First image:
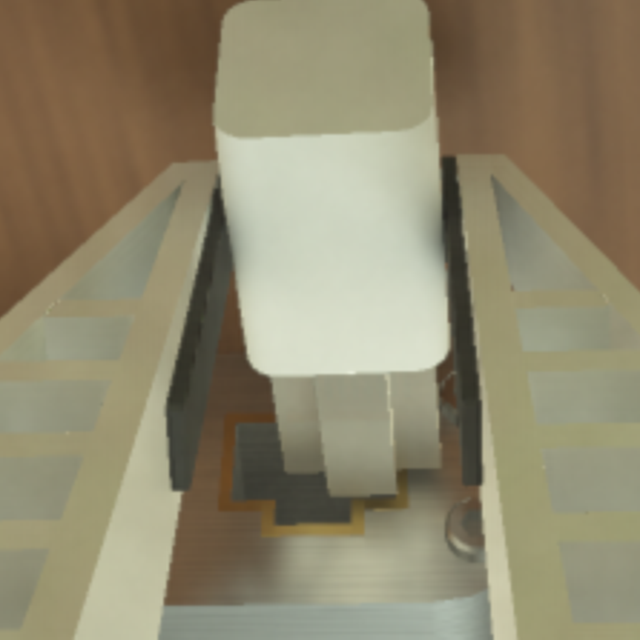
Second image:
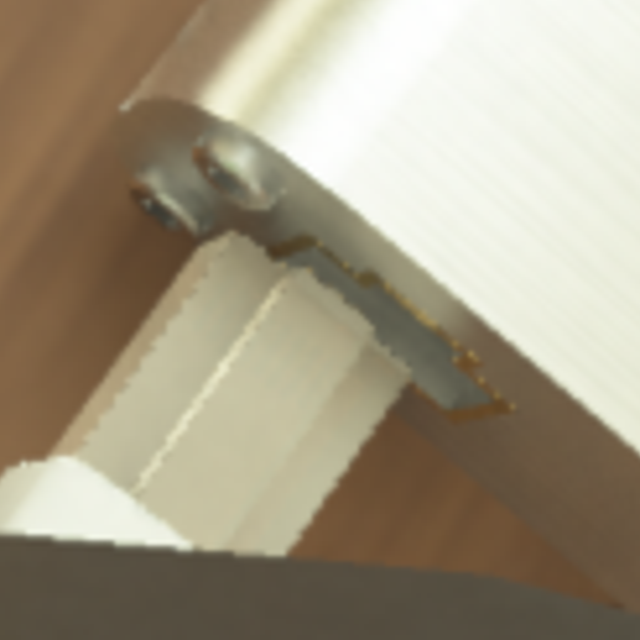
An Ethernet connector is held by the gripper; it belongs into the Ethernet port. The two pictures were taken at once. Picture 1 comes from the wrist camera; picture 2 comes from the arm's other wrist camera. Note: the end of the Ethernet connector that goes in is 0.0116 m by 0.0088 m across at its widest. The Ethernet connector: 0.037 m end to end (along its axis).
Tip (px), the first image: (362, 436)
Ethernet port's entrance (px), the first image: (314, 460)
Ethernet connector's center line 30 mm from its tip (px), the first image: (332, 145)
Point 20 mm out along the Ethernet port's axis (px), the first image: (299, 277)
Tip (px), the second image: (307, 304)
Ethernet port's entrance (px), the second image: (383, 330)
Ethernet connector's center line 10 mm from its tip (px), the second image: (197, 459)
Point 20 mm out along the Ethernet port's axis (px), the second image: (152, 638)
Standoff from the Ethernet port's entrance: 1.2 mm
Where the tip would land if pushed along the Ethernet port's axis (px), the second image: (321, 286)
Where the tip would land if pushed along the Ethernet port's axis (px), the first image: (363, 447)

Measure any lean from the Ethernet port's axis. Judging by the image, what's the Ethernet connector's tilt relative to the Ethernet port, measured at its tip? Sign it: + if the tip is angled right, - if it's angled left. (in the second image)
-2°

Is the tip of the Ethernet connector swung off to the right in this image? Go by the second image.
No.

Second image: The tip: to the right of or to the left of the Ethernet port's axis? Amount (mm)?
Left, 3.9 mm

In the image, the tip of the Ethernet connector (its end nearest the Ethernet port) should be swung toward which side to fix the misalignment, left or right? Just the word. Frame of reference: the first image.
left

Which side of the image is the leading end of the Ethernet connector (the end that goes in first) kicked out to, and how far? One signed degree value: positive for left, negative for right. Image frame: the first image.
-2°
